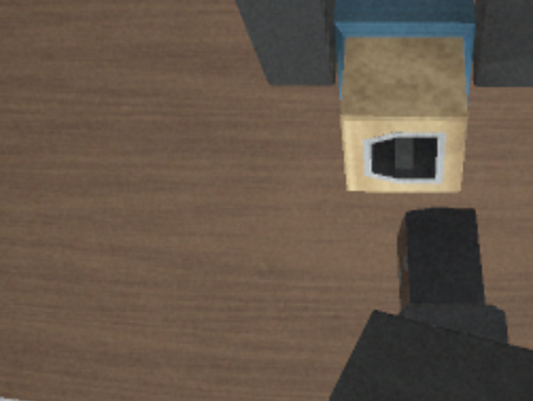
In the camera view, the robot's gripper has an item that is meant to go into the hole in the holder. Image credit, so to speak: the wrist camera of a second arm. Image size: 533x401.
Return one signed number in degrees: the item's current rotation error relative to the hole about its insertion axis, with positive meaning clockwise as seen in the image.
9.4
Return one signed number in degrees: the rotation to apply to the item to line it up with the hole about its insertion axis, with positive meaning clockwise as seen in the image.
-9.4
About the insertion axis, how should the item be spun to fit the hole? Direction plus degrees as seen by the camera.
CCW 9.4°
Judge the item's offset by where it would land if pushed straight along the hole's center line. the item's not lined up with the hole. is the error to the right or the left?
to the right
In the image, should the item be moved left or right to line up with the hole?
Left
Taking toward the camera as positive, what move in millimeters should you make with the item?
-4.2 mm
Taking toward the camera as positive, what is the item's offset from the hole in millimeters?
4.2 mm
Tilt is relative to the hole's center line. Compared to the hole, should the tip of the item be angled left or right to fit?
Right.
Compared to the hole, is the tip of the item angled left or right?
Left.
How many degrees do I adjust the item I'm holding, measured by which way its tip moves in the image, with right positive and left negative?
2.9°
